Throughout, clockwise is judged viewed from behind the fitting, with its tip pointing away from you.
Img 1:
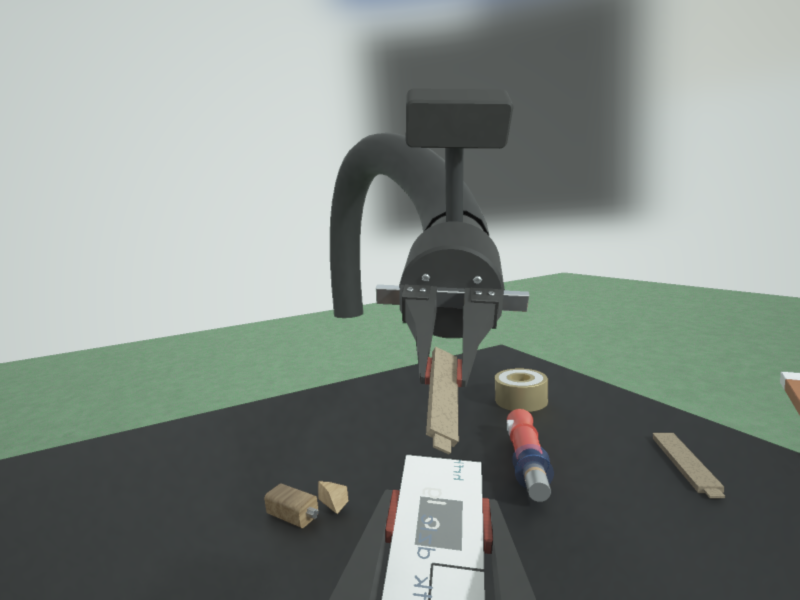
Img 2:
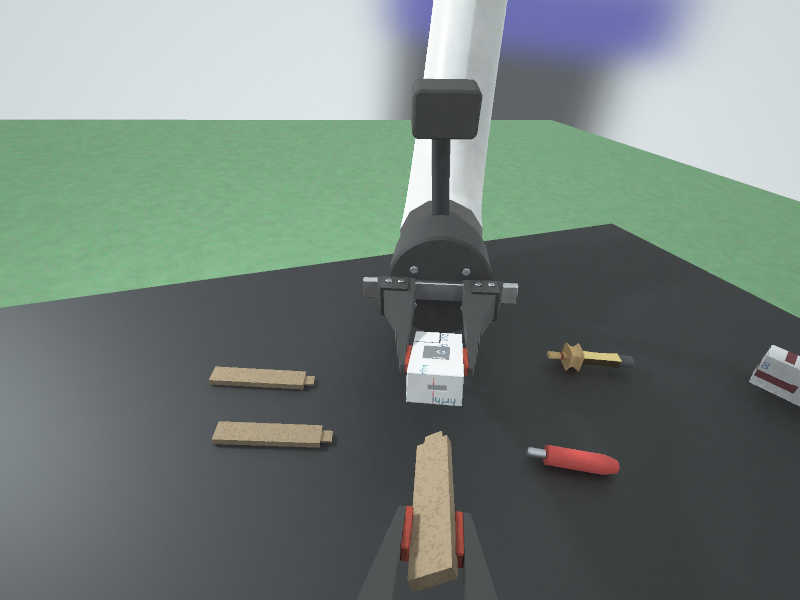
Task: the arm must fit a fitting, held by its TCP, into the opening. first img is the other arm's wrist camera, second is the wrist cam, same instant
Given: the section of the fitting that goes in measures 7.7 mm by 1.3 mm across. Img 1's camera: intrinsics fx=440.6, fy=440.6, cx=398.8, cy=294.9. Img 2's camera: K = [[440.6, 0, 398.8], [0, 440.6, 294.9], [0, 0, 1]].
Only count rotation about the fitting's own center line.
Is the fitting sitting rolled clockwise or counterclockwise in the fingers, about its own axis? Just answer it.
counterclockwise
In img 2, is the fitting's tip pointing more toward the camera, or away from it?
away
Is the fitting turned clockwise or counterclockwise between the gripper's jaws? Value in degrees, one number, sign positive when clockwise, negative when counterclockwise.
-27.4
